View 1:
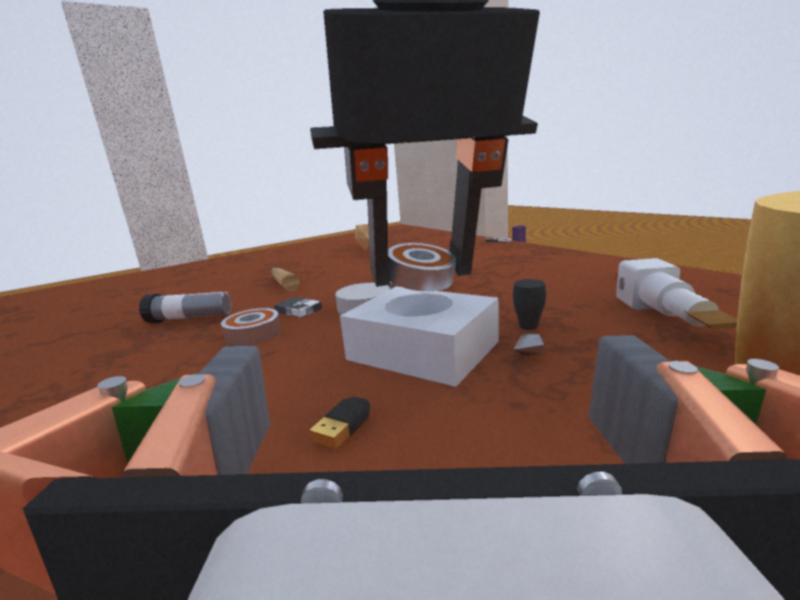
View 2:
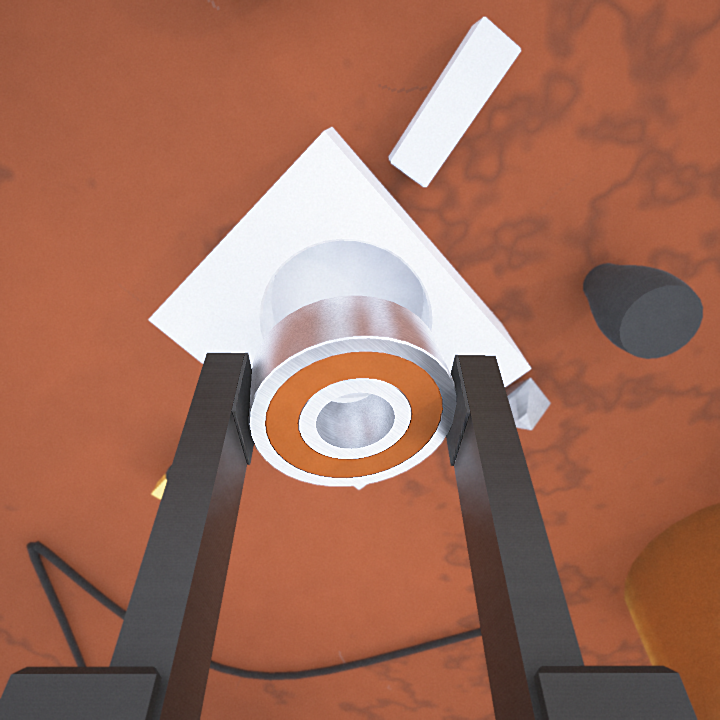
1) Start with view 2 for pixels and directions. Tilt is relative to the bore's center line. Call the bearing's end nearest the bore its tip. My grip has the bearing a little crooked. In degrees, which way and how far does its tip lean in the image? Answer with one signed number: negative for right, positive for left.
8°
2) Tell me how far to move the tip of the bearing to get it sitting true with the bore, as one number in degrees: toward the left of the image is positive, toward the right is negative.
-8°
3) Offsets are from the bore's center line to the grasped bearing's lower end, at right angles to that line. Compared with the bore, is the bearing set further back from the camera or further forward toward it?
Further back
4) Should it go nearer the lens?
Yes
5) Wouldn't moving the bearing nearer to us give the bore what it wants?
Yes
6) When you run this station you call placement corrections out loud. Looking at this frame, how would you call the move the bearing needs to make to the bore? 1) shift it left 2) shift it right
1
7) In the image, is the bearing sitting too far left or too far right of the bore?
Right
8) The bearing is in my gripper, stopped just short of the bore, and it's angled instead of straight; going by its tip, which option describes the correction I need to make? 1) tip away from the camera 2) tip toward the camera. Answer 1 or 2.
1
